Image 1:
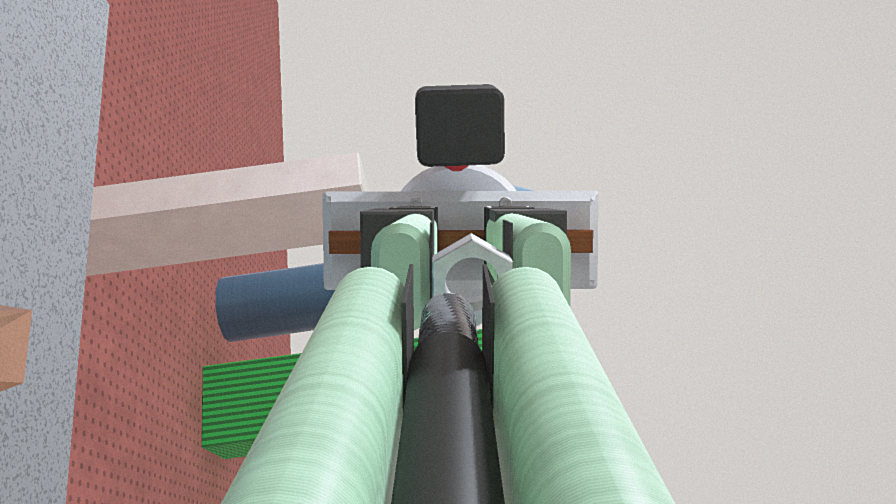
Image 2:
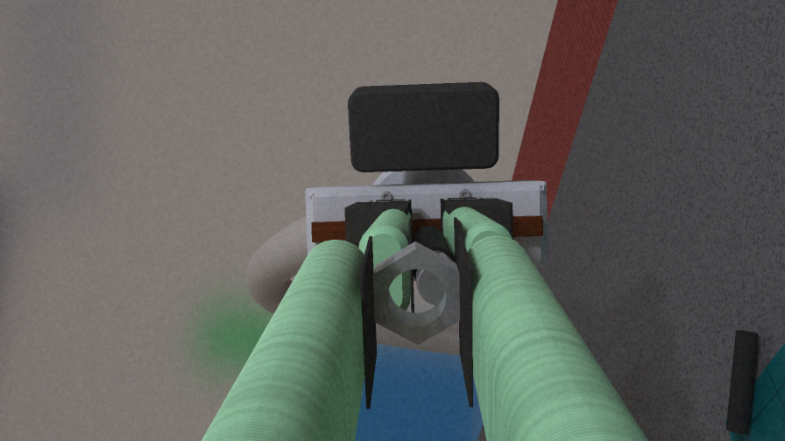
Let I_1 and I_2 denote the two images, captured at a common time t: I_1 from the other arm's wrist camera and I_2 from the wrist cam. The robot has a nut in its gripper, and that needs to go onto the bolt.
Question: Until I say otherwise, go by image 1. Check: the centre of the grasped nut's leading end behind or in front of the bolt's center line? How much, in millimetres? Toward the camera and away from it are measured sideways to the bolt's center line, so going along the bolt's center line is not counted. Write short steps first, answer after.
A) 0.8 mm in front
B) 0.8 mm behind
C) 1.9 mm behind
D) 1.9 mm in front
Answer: Leading end at x=472, y=284, bolt at x=448, y=317
Gap along the axis ≈ 14.7 mm
Pushed straight on, it lands at x=474, y=306
Its miss has a component of 10.0 px toward the viewer
Scale that way ≈ 5.28 px/mm
Offset = 10.0 / 5.28 = 1.9 mm
Final answer: D

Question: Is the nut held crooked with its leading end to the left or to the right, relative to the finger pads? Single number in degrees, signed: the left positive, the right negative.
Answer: 0

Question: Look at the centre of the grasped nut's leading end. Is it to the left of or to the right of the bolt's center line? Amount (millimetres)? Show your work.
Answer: Leading end at x=472, y=284, bolt at x=448, y=317
Gap along the axis ≈ 14.7 mm
Pushed straight on, it lands at x=474, y=306
Its miss has a component of 27.5 px to the right
Scale that way ≈ 5.52 px/mm
Offset = 27.5 / 5.52 = 5.0 mm
Final answer: right, 5.0 mm

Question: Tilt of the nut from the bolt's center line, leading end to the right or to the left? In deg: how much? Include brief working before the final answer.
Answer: Leading end at x=472, y=284
10 mm back along its center line: x=470, y=275
If it were straight, that would be at x=470, y=272
The difference has a component of 0.3 px to the left
At about 4.69 px/mm, that's 0.3 / 4.69 = 0.1 mm
Its rear end leans asin(0.1 / 10) = 1° that way, so its leading end points to the right
Final answer: right, 1°

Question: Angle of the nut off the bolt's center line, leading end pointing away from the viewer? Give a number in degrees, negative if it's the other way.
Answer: -4

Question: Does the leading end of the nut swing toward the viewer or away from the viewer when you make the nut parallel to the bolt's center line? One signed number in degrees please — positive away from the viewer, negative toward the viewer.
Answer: +4
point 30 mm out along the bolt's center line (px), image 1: x=448, y=275
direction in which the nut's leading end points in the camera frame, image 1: [0.00, 0.15, -0.99]
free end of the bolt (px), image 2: x=438, y=284
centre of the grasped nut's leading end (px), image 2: x=416, y=286
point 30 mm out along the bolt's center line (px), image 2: x=444, y=312
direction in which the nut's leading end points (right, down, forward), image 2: [0.03, -0.15, 0.99]
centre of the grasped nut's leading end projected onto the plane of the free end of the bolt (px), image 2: x=416, y=275
